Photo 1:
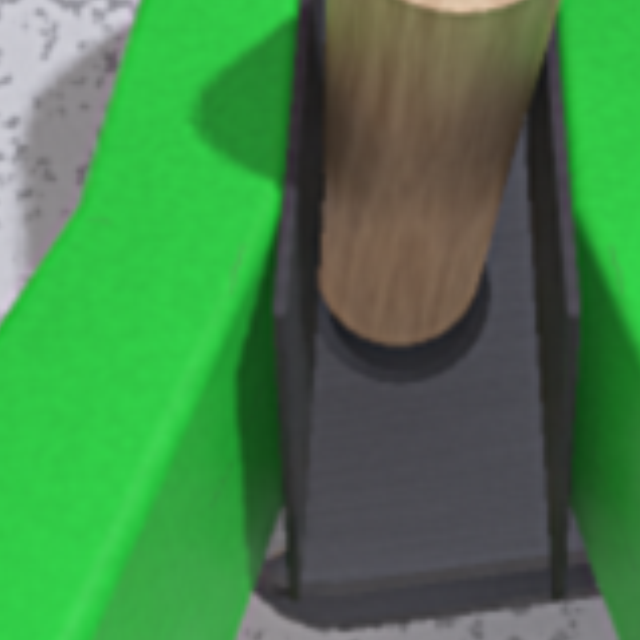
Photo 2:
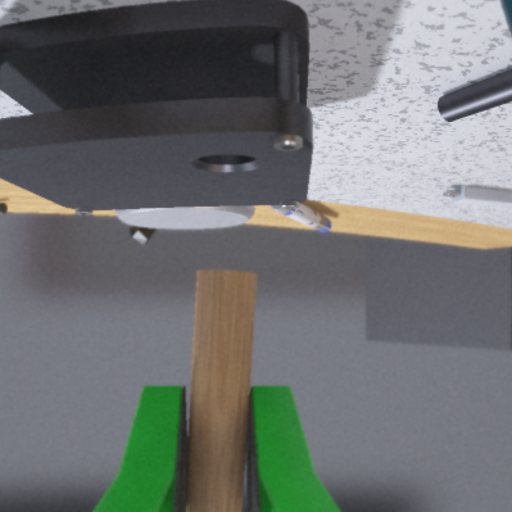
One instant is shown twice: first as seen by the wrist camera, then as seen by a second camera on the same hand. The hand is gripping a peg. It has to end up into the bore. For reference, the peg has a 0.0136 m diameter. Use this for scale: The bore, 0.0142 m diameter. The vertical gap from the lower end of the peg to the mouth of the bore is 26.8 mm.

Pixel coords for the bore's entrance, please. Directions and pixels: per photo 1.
[400, 291]

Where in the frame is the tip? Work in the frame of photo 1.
[398, 261]

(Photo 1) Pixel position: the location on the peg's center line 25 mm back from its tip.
[414, 163]

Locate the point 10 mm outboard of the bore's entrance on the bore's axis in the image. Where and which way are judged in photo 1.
[399, 261]

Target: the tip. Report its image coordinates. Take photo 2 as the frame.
[227, 272]

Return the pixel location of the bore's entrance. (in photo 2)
[227, 163]

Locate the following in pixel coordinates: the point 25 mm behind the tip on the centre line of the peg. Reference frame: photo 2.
[220, 382]

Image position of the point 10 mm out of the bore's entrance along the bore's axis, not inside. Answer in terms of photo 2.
[227, 204]

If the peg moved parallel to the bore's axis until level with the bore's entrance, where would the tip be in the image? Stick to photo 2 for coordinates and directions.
[227, 158]

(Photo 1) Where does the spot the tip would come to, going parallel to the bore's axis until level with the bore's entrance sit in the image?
[401, 344]

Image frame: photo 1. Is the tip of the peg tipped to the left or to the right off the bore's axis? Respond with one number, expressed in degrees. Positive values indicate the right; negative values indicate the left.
-3

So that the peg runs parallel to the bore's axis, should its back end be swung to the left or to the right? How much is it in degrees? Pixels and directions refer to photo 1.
left, 3 degrees

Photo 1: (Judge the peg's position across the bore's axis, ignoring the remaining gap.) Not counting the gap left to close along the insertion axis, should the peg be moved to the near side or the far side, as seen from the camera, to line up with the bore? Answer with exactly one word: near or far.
far

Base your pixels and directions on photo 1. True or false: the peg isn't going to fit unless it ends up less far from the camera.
False

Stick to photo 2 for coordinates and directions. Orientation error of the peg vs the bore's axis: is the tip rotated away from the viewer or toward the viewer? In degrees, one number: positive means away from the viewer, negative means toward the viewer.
1

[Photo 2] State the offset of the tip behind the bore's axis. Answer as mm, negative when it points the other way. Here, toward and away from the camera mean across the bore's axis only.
-5.0
